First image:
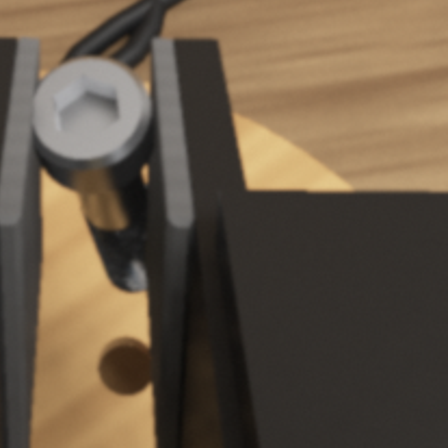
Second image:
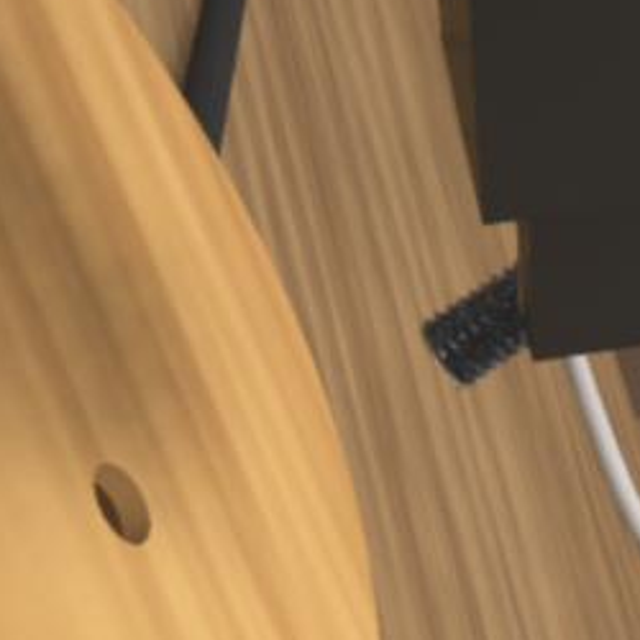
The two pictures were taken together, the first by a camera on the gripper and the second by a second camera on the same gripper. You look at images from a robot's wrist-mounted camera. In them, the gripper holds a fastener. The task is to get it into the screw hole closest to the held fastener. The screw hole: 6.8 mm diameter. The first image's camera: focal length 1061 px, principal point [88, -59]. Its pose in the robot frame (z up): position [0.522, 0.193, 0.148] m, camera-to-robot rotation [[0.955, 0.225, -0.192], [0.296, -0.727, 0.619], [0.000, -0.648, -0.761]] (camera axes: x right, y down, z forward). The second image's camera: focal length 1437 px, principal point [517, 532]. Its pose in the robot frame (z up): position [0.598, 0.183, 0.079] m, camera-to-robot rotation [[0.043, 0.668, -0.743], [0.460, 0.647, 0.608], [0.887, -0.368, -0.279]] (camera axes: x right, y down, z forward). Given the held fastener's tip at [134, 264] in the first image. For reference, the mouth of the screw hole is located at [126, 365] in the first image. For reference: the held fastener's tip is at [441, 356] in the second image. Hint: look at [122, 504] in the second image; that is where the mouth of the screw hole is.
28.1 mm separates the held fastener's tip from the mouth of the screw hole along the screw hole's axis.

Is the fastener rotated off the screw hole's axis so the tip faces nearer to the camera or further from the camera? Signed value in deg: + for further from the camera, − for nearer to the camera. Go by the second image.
-3
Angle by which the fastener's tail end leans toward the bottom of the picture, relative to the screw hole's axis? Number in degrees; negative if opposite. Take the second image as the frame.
-8
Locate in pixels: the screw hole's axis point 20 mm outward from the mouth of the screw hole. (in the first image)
[131, 297]
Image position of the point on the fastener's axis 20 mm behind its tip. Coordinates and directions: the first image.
[107, 175]
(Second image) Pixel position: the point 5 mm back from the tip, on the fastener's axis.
[499, 318]
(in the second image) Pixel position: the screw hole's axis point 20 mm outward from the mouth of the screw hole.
[344, 401]
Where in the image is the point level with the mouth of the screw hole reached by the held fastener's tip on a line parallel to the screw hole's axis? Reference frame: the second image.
[122, 504]
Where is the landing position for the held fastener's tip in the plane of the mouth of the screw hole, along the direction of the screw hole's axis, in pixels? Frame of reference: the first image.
[126, 365]
